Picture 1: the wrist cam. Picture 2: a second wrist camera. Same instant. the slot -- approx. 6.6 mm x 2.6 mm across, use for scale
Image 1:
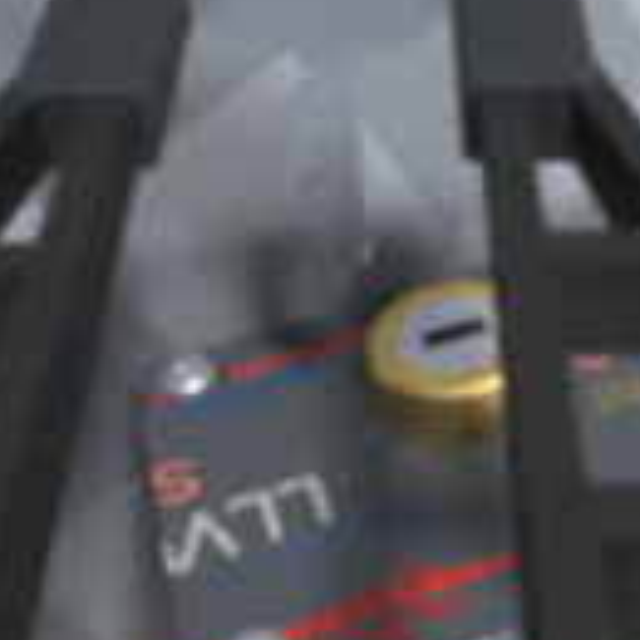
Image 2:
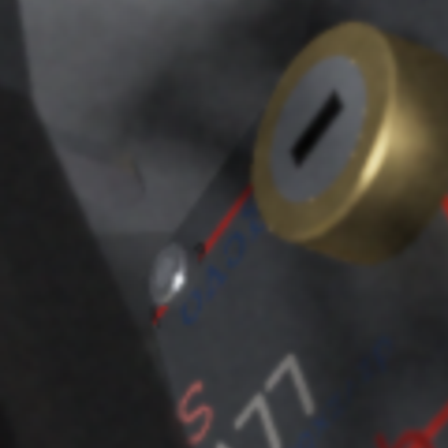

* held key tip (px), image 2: (137, 192)
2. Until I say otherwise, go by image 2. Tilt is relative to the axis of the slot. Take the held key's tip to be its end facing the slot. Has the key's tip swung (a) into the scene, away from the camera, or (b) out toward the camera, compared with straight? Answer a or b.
a
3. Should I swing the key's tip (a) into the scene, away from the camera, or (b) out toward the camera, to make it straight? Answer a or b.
b
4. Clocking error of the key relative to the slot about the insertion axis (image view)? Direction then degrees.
CW 16.3 deg
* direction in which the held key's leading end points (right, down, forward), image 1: [0.00, 0.86, 0.51]
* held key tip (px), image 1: (334, 281)
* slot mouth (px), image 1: (454, 333)
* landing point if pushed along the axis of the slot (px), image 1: (350, 365)
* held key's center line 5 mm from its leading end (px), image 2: (88, 176)
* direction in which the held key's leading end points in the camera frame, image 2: [0.86, 0.29, 0.42]
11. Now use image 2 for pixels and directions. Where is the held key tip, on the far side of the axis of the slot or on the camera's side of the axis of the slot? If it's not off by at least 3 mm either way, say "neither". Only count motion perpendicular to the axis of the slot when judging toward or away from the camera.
far side
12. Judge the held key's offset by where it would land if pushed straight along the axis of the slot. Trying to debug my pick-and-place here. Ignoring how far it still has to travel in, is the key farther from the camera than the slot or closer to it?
Farther
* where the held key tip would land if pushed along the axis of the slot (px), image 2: (243, 229)
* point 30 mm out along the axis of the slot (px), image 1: (414, 70)
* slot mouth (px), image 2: (317, 129)
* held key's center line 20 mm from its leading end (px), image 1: (325, 112)
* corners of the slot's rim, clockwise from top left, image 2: (335, 87), (345, 106), (298, 170), (289, 150)
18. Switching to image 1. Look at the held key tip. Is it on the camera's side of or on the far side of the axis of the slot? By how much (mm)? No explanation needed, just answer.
camera's side, 2.0 mm
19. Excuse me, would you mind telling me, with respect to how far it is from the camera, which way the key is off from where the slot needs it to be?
Too near the camera
